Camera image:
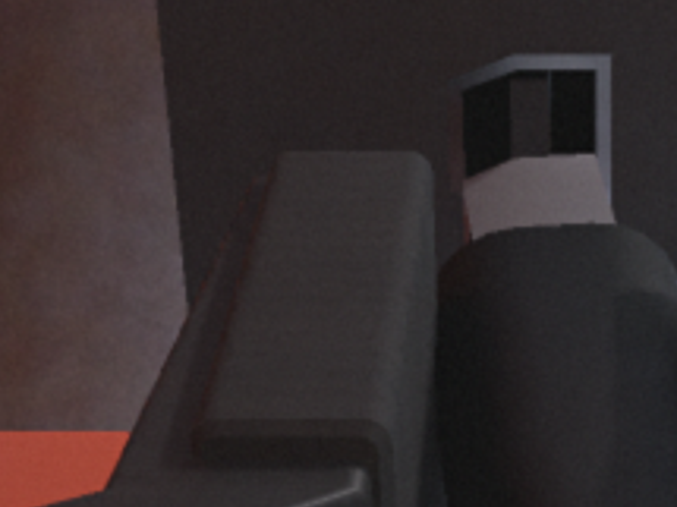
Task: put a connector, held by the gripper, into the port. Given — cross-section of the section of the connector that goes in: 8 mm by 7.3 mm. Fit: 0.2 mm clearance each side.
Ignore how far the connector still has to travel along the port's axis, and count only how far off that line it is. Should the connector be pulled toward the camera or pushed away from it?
pulled
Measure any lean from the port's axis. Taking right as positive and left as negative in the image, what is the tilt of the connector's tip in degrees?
-7°
